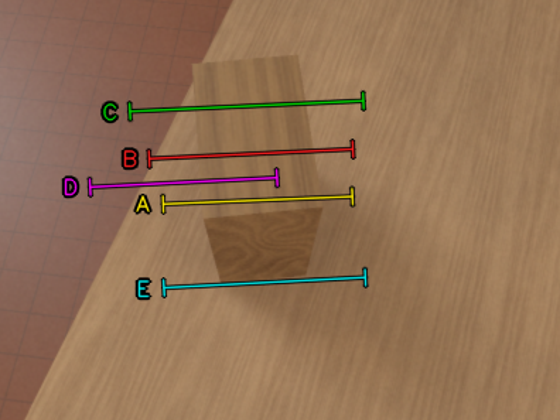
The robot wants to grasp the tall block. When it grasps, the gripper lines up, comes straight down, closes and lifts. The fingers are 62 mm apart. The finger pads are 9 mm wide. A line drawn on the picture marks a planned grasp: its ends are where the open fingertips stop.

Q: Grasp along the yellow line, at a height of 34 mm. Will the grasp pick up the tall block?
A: Yes.
